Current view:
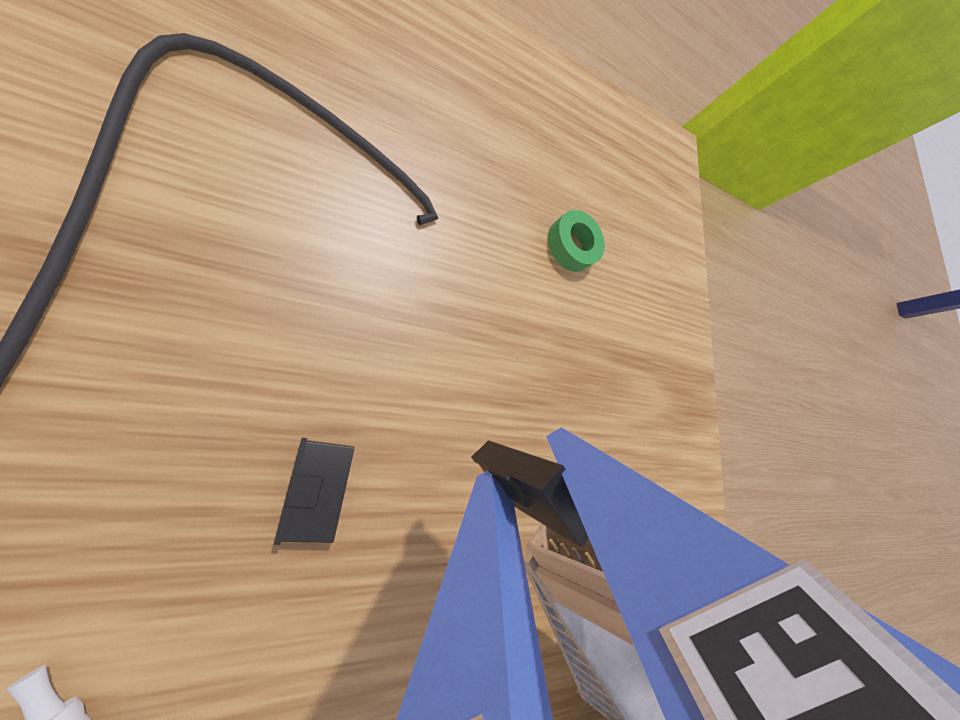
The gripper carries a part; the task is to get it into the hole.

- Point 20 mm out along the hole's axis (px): [546, 489]
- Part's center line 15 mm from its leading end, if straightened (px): [518, 467]
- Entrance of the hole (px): [583, 549]
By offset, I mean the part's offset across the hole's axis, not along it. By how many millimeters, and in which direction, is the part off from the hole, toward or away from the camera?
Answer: 5.1 mm away from the camera
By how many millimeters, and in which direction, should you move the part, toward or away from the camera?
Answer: 5.1 mm toward the camera
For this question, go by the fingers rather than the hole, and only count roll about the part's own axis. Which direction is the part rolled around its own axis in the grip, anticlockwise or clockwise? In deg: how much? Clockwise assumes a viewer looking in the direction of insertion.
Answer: Anticlockwise, 31°
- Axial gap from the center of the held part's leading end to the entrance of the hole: 11.0 mm
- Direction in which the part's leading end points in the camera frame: [0.55, 0.81, 0.23]
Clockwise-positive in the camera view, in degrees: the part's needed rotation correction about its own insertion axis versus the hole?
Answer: -10°
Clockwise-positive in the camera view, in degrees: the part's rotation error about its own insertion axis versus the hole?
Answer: 10°
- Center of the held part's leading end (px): [546, 512]
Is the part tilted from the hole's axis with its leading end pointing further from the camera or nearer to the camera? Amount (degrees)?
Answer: Further, 1°
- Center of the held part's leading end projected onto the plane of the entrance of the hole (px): [565, 542]
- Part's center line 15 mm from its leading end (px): [516, 469]
